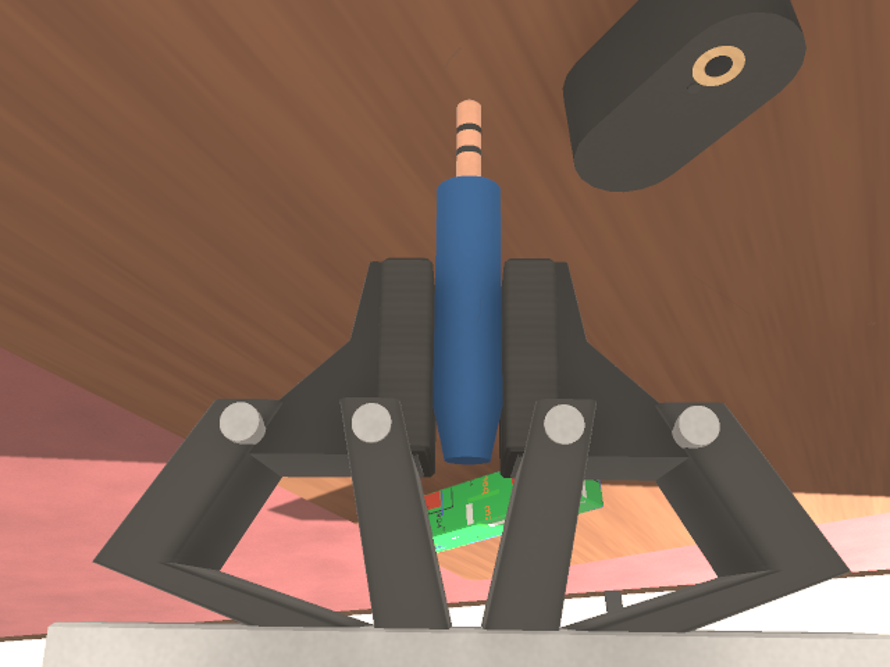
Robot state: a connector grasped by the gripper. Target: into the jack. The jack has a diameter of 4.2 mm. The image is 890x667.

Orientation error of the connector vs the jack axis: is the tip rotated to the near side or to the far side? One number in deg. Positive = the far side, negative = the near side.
-11

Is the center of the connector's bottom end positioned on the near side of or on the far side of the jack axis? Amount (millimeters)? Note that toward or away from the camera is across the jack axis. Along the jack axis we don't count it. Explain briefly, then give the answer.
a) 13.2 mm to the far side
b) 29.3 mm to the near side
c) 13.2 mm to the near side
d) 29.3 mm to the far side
Tip at (469,104), jack at (718,66)
Gap along the axis ≈ 8.5 mm
Pushed straight in, it lands at (465,63)
Its miss has a component of 66.7 px to the near side
Scale that way ≈ 5.04 px/mm
Offset = 66.7 / 5.04 = 13.2 mm
Answer: c

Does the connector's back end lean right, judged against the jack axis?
No

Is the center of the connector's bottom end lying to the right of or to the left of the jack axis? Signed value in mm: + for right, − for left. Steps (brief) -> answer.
Tip at (469,104), jack at (718,66)
Gap along the axis ≈ 8.5 mm
Pushed straight in, it lands at (465,63)
Its miss has a component of 247.9 px left
Scale that way ≈ 6.84 px/mm
Offset = 247.9 / 6.84 = 36.2 mm
Answer: -36.2

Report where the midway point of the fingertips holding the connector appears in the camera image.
(468,288)

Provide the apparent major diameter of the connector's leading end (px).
17 px

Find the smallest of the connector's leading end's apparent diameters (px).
10 px

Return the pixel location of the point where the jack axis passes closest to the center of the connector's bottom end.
(730,106)
